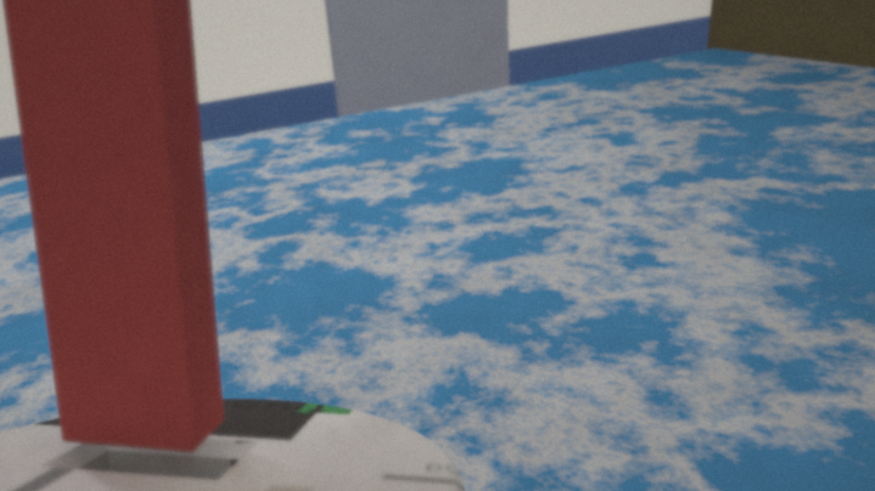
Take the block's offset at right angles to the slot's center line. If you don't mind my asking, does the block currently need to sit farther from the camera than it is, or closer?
closer

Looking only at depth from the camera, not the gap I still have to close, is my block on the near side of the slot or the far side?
It's on the far side.

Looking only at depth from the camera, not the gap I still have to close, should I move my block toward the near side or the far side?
Toward the near side.

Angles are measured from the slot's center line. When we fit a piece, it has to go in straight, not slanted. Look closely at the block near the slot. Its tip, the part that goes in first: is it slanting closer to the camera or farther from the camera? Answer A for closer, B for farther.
B

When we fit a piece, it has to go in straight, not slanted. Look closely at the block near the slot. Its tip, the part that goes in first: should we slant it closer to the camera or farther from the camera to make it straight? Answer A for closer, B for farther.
A

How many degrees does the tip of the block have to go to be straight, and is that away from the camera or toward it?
7.7°, toward the camera

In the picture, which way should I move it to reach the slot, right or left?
right

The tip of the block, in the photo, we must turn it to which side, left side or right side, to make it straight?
left

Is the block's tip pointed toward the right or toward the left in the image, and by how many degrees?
Toward the right, 3.8°

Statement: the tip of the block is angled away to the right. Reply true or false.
true
